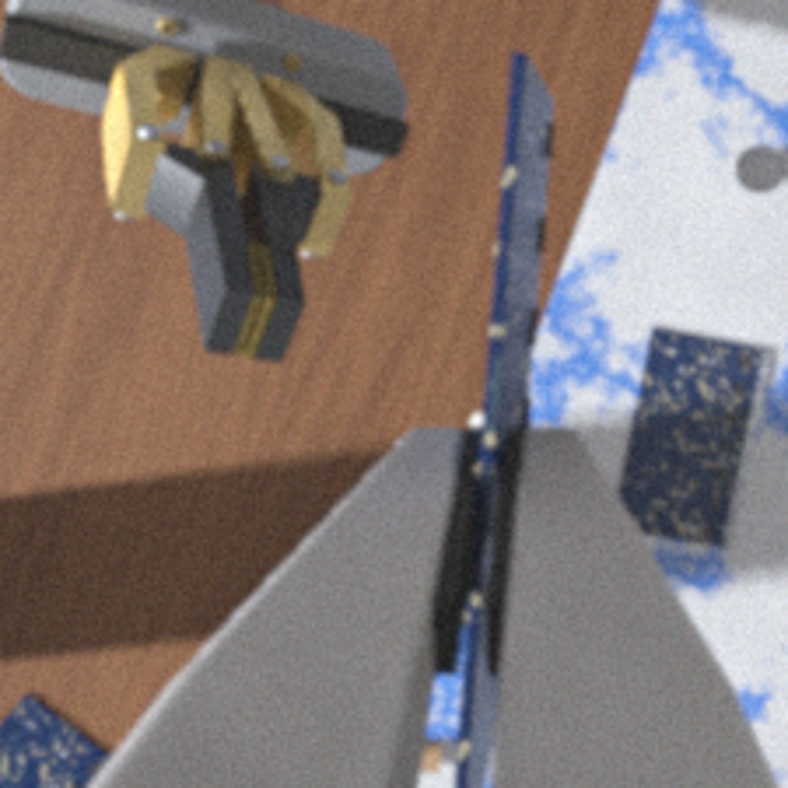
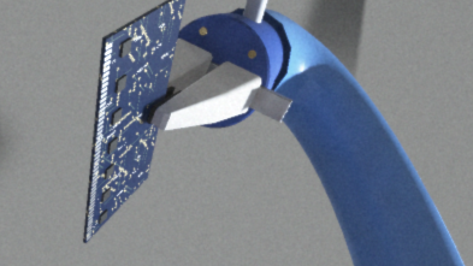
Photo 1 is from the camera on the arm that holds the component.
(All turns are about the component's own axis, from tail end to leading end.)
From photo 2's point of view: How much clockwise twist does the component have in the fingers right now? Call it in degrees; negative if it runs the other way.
-5

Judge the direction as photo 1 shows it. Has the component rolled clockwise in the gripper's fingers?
Yes
